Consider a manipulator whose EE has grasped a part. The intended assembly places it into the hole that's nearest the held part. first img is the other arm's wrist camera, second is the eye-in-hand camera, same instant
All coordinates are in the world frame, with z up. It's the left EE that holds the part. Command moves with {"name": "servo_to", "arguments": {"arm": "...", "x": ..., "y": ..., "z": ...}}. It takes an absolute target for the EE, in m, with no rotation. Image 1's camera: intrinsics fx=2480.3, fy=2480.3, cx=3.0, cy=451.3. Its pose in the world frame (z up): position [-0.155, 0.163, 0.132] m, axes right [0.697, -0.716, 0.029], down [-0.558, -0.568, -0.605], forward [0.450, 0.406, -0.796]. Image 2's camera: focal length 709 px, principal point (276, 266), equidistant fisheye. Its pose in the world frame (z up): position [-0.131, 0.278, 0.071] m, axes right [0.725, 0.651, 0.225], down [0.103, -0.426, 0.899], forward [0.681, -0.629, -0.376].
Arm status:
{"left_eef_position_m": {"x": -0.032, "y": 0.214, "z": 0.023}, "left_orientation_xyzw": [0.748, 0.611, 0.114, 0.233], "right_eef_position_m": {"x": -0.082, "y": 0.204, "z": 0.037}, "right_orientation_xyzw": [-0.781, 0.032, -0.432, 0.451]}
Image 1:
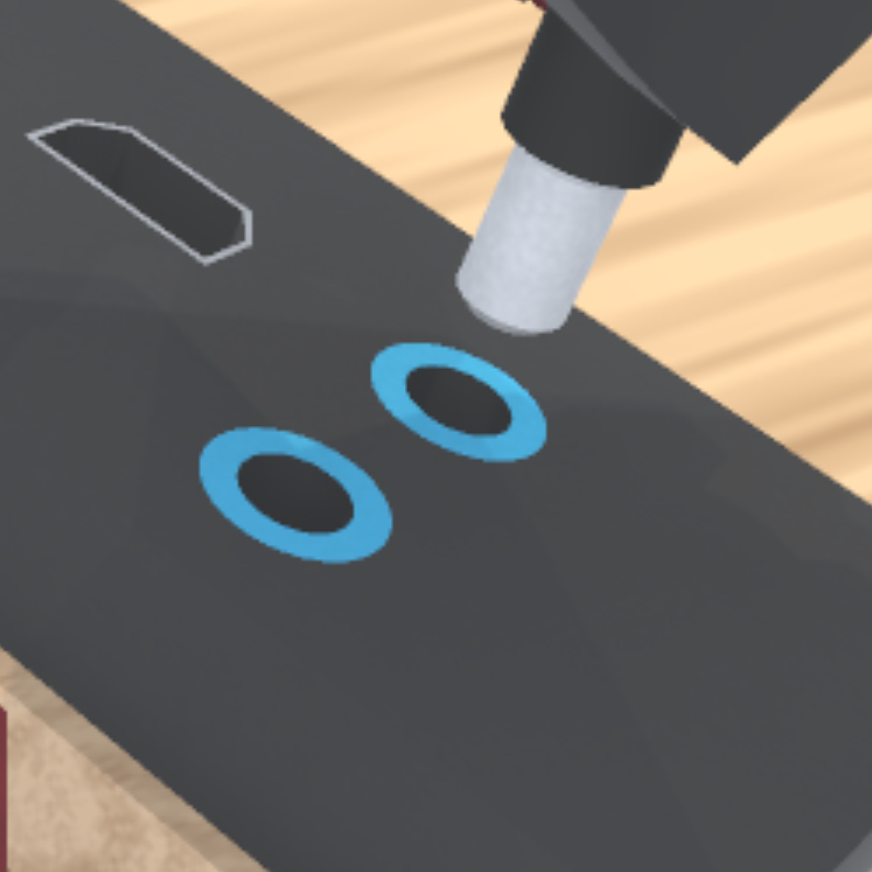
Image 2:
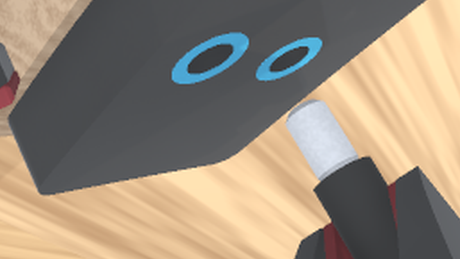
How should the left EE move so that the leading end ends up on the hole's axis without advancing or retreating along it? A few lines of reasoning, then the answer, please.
Now at {"x": -0.032, "y": 0.214, "z": 0.023}
Move by {"x": 0.003, "y": 0.001, "z": -0.001}
x: -0.032 + 0.003 = -0.029
y: 0.214 + 0.001 = 0.215
z: 0.023 - 0.001 = 0.022
Answer: {"name": "servo_to", "arguments": {"arm": "left", "x": -0.029, "y": 0.215, "z": 0.022}}
